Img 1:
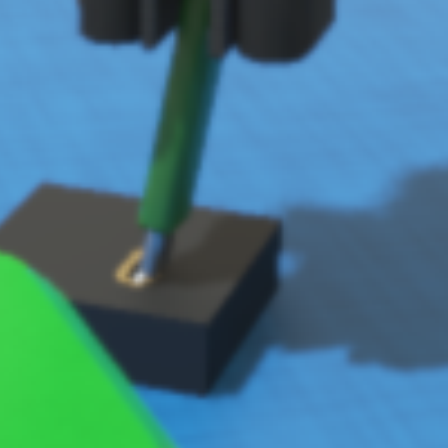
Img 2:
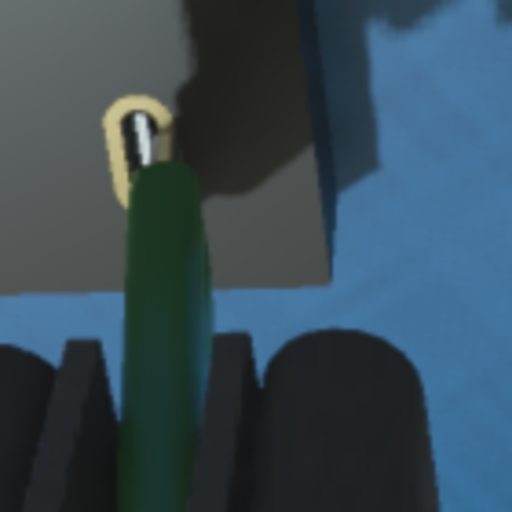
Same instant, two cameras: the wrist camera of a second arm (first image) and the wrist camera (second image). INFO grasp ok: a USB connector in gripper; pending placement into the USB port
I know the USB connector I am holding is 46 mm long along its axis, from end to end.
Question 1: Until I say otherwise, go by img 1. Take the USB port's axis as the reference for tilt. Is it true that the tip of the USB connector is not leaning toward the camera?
No
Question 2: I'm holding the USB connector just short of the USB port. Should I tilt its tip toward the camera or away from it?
Away from the camera.
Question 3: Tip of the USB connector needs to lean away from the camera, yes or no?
Yes
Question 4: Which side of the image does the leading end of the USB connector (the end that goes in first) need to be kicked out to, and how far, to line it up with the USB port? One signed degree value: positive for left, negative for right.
-10.9°
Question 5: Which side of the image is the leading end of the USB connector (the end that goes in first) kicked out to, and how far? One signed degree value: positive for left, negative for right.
10.9°
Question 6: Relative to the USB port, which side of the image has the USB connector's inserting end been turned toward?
Left
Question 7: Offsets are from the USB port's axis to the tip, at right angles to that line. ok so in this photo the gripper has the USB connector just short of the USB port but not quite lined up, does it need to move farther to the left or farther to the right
farther to the left
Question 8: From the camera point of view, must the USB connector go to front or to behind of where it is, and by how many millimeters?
To behind, 2 mm
